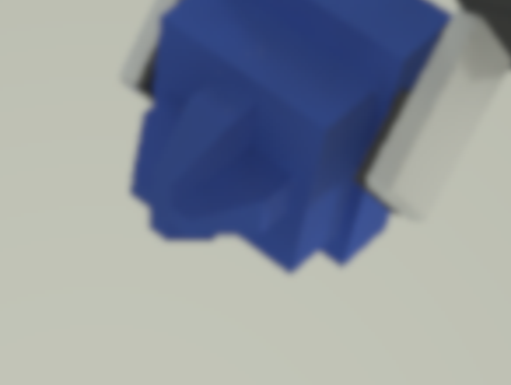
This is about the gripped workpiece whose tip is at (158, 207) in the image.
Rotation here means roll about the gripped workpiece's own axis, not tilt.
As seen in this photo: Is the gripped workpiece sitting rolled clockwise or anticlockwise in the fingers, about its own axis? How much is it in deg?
Clockwise, 15°
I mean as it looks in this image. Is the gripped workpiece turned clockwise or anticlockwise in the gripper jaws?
Clockwise
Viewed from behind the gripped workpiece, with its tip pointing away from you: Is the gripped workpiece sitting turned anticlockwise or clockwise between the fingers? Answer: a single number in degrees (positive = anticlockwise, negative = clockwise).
15
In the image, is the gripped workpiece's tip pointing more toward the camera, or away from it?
Toward
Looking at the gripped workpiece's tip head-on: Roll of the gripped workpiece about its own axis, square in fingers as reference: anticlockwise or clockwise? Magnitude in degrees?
Clockwise, 15°
